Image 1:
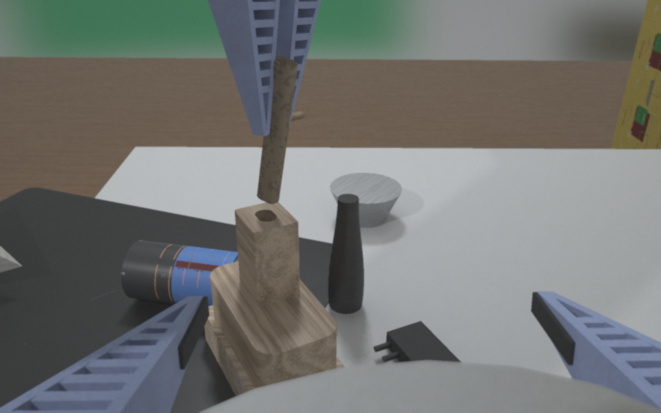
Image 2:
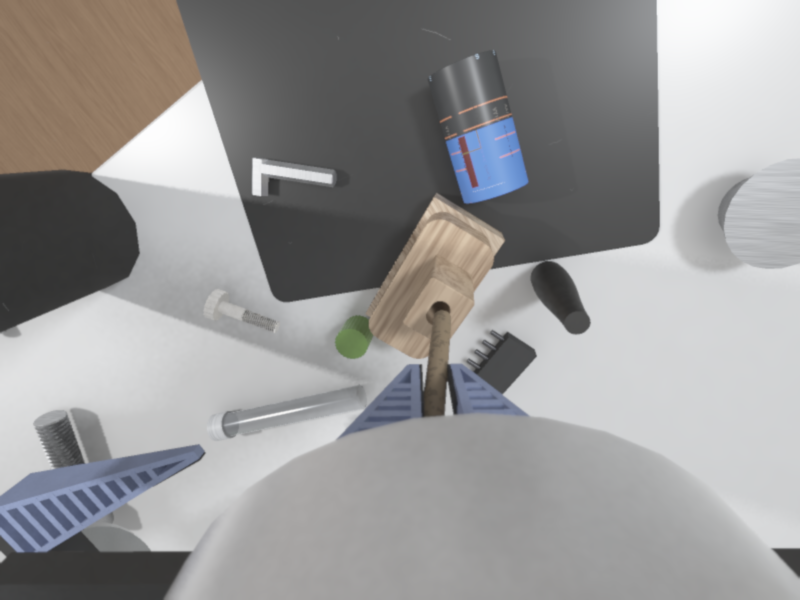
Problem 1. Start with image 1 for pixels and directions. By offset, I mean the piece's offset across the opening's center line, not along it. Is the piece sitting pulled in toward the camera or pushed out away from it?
Pushed out away from the camera, 1.6 mm.

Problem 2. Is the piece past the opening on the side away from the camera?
Yes

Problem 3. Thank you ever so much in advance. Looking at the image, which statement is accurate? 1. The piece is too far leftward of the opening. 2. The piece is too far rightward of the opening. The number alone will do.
2

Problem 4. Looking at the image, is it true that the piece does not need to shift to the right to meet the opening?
Yes

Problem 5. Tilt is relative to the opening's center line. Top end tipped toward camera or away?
toward

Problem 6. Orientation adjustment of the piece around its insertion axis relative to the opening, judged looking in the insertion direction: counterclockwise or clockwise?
clockwise

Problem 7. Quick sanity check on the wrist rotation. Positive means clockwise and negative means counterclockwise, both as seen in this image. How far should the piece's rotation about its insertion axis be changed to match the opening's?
31.5°

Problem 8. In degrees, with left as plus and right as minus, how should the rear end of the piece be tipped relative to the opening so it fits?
+8.1°
